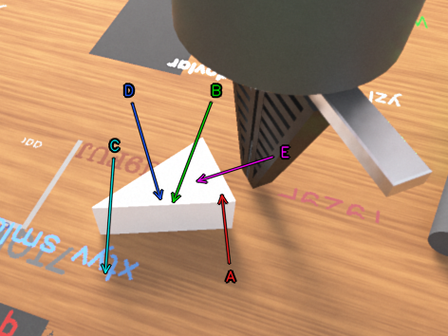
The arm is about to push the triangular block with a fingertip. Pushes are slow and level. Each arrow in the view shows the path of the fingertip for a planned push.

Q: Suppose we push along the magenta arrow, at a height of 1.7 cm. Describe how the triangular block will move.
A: It slides along with almost no turn.
